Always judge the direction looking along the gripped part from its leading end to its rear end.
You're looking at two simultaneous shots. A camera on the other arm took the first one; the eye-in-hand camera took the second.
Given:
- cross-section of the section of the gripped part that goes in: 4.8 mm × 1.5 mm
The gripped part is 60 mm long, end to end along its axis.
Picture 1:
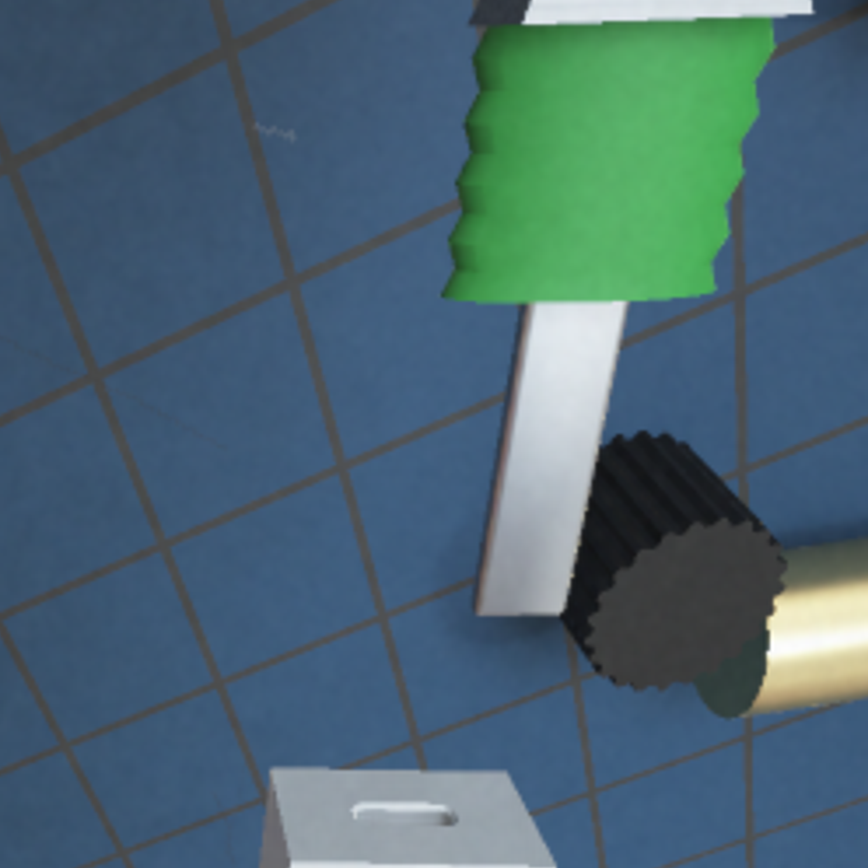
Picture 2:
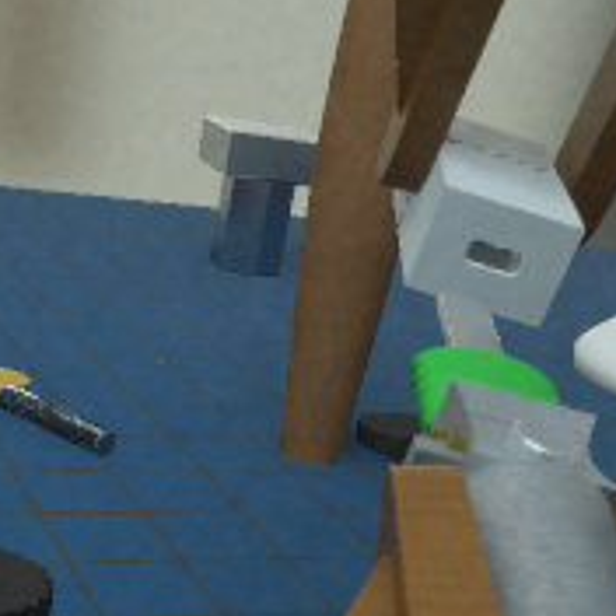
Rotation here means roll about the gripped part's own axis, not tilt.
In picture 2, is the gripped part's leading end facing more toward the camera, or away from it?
away

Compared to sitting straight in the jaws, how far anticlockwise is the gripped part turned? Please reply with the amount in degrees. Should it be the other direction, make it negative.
15

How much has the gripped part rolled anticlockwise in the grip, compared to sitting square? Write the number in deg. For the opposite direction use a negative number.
15
